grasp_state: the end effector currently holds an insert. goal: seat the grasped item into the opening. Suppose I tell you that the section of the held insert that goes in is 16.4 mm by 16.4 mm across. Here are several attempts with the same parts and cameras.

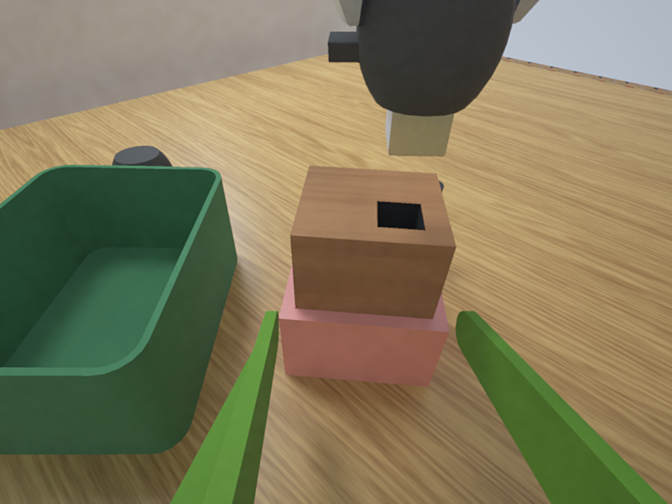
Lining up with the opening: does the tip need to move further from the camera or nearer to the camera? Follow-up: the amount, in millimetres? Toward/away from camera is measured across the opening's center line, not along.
2.3 mm further
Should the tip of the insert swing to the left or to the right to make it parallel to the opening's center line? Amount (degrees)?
1° left
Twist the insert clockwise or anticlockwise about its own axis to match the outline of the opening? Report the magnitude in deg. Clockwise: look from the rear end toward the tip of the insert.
2° clockwise
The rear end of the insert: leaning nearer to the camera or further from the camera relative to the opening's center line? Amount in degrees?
3° nearer

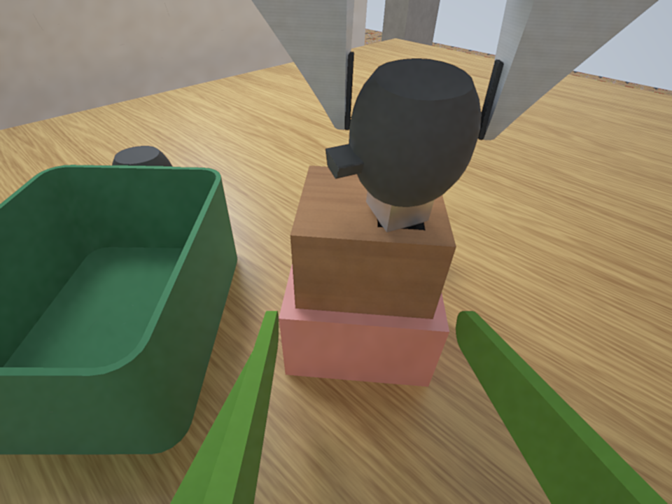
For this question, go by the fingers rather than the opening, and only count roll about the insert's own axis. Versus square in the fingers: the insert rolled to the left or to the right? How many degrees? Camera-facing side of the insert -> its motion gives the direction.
29° right
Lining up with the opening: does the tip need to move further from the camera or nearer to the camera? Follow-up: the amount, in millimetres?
1.0 mm further
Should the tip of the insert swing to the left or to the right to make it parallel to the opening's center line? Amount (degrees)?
1° right
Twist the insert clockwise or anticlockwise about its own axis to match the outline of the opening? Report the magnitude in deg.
26° clockwise
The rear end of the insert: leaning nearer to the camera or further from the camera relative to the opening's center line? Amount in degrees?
8° nearer

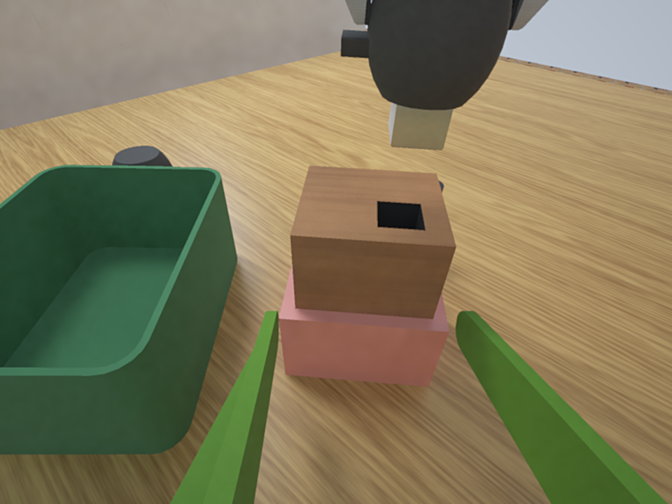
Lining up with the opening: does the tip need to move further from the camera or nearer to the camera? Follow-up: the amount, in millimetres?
7.2 mm nearer
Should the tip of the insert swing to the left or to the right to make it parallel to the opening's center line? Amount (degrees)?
1° right
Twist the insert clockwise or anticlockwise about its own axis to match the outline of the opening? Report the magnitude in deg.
1° clockwise
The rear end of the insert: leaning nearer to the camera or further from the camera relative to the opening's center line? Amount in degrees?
0°

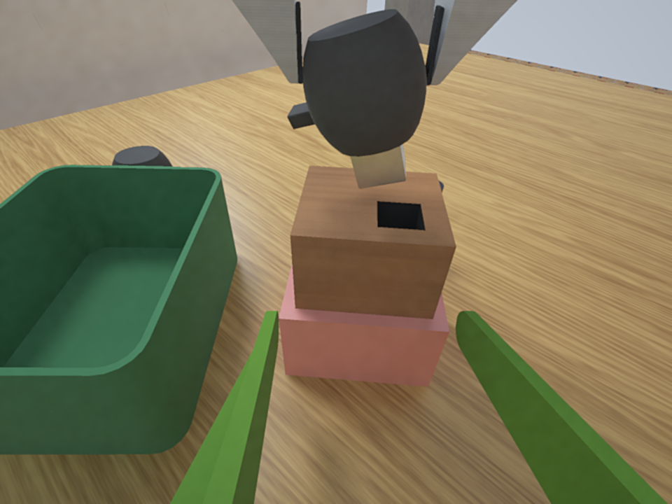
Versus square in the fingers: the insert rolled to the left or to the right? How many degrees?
11° left
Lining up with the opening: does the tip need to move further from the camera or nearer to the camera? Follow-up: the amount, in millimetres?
7.1 mm nearer
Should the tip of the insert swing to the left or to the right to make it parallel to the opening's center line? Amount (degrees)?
17° left
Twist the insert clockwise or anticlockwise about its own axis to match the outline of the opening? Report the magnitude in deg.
3° anticlockwise

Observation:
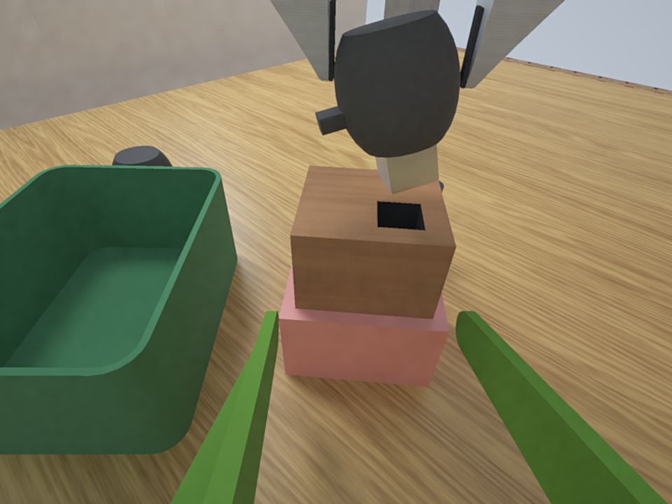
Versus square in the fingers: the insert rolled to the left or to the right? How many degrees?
15° right
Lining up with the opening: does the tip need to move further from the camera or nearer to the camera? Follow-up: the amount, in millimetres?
4.8 mm nearer
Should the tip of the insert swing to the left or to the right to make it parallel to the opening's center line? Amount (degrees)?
15° left
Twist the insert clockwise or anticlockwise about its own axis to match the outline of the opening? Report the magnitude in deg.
15° clockwise
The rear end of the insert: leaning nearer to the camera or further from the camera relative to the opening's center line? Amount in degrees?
2° further

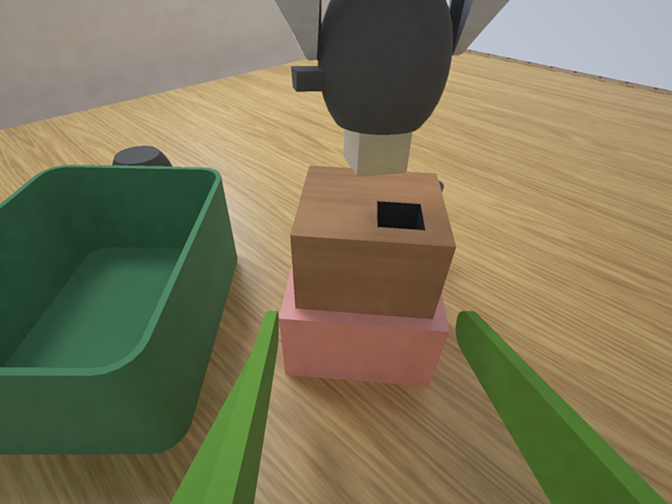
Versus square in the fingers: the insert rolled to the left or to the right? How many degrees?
0°
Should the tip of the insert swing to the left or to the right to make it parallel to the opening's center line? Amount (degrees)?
1° left
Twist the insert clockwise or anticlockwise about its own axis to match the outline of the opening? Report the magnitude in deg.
18° clockwise
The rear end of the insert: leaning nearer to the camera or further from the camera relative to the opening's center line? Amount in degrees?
6° further
